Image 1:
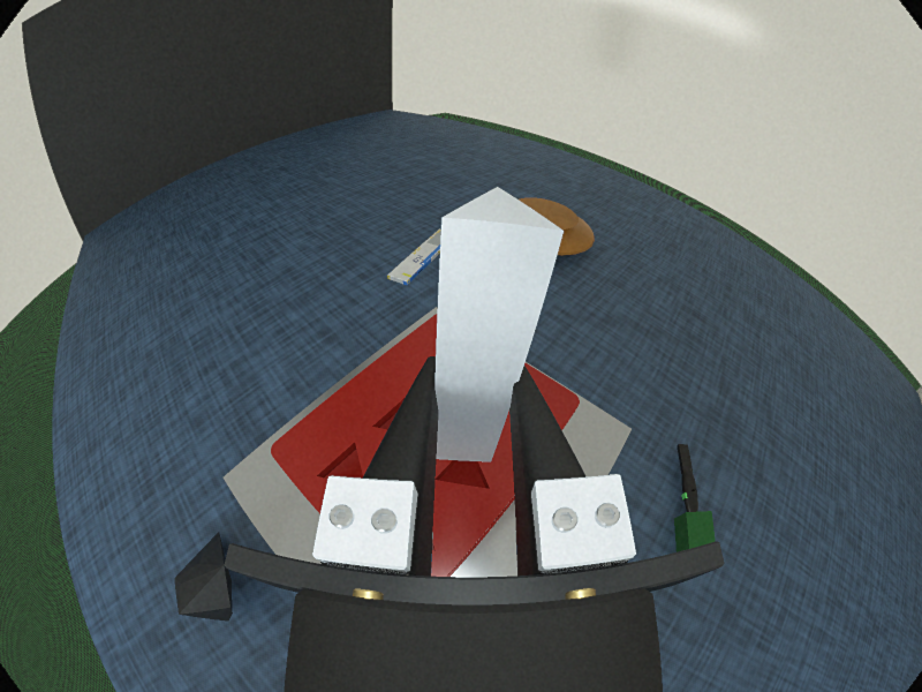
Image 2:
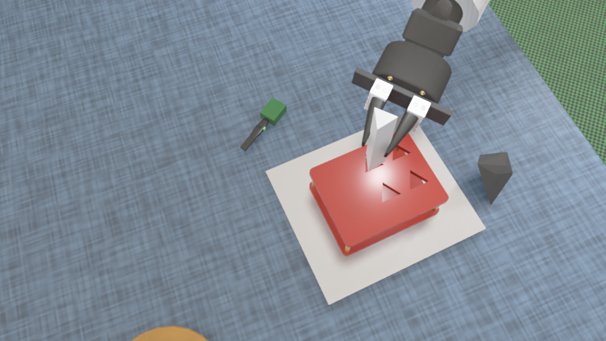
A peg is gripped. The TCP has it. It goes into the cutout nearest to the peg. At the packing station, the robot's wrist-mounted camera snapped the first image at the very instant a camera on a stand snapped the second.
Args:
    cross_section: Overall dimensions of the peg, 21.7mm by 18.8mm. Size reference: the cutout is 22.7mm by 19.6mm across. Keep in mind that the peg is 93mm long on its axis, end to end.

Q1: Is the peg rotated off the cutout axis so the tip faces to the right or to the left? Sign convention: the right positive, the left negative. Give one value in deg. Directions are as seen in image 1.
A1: -1
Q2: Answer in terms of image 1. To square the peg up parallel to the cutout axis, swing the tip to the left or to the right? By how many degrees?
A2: right, 1°
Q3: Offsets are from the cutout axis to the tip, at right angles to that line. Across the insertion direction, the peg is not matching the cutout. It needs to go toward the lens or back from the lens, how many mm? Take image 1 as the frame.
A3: Toward the lens, 4.3 mm.
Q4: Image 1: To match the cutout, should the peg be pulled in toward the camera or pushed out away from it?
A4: Pulled in
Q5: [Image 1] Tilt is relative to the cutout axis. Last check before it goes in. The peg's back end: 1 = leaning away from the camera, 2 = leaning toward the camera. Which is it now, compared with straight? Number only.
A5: 1
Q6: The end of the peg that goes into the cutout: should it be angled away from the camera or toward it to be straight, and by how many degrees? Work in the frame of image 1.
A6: Away from the camera, 2°
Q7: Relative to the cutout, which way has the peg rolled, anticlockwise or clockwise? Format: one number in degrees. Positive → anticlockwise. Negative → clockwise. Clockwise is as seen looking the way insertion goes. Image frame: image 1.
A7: 8
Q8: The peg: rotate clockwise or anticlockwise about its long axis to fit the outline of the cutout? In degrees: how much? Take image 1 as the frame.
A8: clockwise, 8°
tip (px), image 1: [462, 446]
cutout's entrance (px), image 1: [464, 469]
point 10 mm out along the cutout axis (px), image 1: [466, 460]
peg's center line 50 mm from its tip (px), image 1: [477, 359]
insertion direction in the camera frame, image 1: [-0.05, 0.66, 0.75]
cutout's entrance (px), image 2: [371, 163]
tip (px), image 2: [373, 162]
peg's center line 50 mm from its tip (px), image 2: [378, 140]
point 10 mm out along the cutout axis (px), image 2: [372, 159]
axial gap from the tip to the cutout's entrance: 13.6 mm
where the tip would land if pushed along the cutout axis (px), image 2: [371, 167]
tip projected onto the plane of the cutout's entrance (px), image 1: [460, 459]
